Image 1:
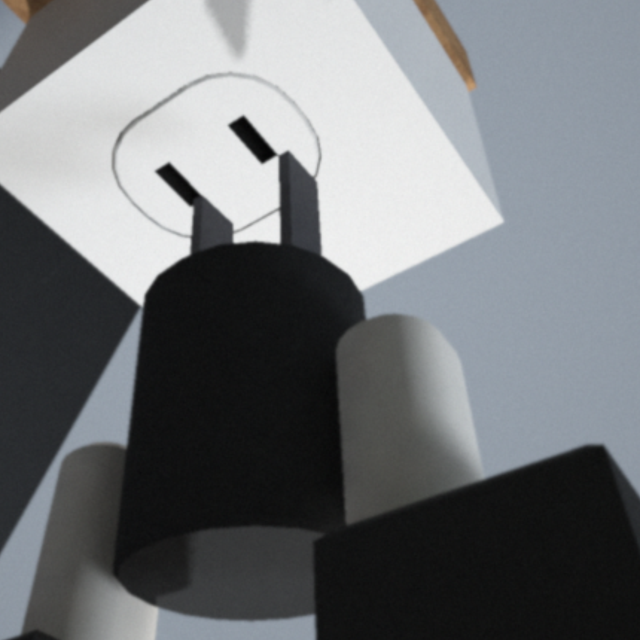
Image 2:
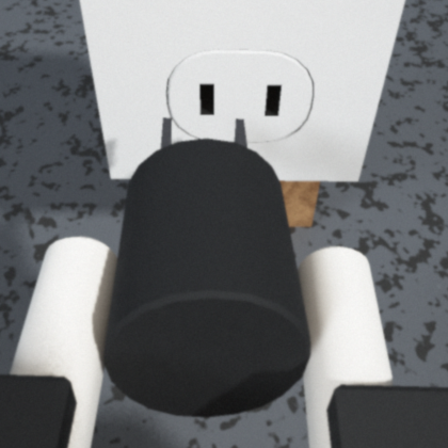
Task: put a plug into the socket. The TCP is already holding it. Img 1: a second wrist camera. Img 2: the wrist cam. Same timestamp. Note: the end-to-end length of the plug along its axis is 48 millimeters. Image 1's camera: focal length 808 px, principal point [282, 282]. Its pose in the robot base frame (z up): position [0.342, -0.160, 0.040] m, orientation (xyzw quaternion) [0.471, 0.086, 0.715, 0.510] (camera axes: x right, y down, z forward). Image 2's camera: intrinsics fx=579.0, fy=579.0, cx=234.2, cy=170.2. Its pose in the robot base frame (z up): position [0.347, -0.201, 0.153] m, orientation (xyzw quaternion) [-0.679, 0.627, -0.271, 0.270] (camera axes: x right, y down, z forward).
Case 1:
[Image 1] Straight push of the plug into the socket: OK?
Not yet. Swing the plug's rear end 4° to the left and 7° nearer to the camera, pivoting on its tip. Shift the plug 5 mm to the left and 4 mm further from the camera. Then slide it straight in.
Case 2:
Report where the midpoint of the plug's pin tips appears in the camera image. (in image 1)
[254, 188]
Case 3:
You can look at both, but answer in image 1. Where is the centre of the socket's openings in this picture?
[215, 163]
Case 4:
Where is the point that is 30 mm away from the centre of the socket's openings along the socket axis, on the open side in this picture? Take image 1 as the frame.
[191, 323]
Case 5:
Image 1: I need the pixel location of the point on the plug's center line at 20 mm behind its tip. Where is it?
[254, 319]
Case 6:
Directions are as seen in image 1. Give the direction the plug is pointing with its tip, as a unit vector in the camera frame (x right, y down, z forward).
[-0.02, -0.77, 0.63]
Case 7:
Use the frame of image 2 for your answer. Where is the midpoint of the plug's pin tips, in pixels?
[203, 132]
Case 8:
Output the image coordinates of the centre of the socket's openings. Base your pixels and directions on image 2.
[240, 100]
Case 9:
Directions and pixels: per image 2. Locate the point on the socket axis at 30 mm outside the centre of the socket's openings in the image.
[243, 219]
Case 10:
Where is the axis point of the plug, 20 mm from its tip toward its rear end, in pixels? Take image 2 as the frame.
[204, 204]
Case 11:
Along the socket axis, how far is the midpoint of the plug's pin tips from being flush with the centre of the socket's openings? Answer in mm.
10 mm
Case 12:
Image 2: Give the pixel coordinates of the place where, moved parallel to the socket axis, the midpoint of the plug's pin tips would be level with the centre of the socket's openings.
[204, 96]
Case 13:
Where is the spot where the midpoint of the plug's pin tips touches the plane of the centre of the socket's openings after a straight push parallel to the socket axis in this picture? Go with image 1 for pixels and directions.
[259, 142]
